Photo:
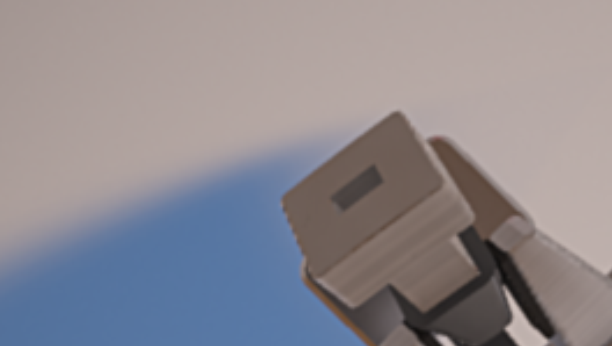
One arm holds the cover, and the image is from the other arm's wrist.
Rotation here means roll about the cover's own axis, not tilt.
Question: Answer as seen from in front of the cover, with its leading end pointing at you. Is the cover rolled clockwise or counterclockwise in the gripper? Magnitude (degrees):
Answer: clockwise, 15 degrees
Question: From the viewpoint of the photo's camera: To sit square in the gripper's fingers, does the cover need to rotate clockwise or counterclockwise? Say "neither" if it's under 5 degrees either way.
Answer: counterclockwise
